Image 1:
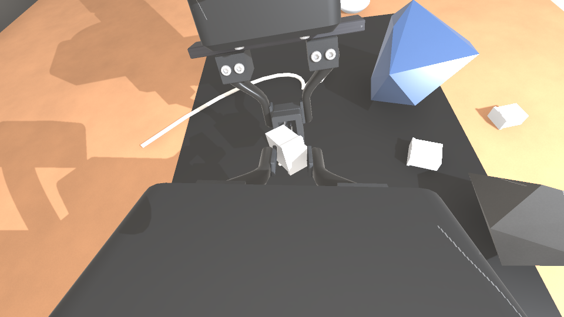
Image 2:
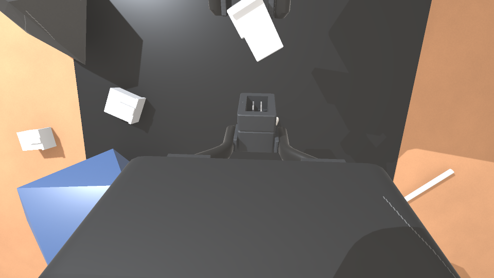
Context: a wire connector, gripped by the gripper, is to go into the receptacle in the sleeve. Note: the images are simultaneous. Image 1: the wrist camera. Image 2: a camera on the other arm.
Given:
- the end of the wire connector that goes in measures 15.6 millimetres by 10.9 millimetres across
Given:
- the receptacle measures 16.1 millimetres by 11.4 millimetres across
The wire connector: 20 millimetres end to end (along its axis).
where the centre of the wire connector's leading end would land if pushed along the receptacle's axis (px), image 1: [280, 118]

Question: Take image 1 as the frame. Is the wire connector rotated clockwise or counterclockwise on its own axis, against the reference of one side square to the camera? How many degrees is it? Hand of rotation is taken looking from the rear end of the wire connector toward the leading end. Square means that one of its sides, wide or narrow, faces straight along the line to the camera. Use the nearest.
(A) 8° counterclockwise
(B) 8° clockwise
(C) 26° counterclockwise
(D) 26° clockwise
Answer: D
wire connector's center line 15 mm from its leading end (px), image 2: [249, 12]

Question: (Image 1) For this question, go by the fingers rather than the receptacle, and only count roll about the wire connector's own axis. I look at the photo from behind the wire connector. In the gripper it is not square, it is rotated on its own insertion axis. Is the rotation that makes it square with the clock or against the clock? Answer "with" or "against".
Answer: with

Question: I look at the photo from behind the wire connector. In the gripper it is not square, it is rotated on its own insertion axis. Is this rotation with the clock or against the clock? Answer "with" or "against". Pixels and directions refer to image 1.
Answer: against
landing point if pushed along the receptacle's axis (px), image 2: [264, 113]
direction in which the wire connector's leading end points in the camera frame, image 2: [0.48, 0.73, 0.48]
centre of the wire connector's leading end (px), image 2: [267, 50]

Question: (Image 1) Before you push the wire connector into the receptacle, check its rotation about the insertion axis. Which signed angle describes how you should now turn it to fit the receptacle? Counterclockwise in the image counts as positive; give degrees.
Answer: -6°

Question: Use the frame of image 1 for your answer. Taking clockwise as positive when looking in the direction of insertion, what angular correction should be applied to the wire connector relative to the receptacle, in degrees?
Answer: 6°
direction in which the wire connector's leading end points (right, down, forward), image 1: [-0.47, -0.43, 0.77]
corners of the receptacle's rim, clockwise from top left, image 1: [277, 122], [295, 120], [298, 142], [281, 144]
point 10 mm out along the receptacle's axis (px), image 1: [288, 139]
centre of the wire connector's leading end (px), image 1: [277, 140]
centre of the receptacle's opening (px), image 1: [288, 132]

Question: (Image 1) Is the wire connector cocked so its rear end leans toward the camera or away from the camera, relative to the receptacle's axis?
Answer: toward

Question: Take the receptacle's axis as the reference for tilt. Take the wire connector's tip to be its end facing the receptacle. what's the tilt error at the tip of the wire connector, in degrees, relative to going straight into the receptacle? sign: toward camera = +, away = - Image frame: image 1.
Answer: -5°
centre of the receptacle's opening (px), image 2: [257, 103]

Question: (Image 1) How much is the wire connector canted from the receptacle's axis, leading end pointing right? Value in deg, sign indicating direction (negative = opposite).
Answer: -29

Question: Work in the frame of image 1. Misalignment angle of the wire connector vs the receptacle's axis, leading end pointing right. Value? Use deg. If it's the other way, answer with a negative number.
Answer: -29

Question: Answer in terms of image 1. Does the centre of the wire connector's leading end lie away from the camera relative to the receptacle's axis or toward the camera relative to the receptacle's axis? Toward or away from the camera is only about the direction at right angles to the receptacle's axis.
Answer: toward

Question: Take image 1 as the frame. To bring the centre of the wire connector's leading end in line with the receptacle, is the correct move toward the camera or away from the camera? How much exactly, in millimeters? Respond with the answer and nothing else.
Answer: away, 9.2 mm
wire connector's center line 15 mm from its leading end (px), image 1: [291, 152]

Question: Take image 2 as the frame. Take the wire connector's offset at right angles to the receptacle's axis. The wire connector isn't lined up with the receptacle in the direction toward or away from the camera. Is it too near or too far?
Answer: Too near
